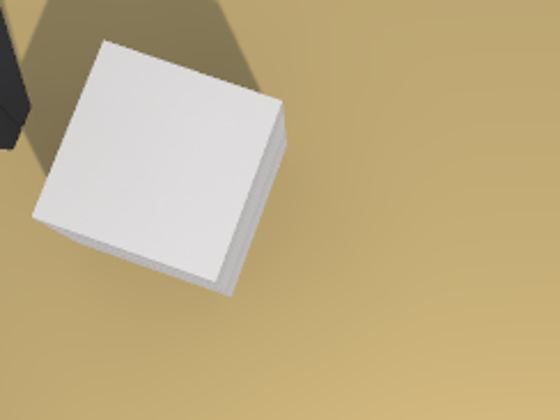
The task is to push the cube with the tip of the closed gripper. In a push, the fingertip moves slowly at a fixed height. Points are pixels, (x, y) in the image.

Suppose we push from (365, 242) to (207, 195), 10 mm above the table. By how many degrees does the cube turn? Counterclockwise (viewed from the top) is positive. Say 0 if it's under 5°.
0
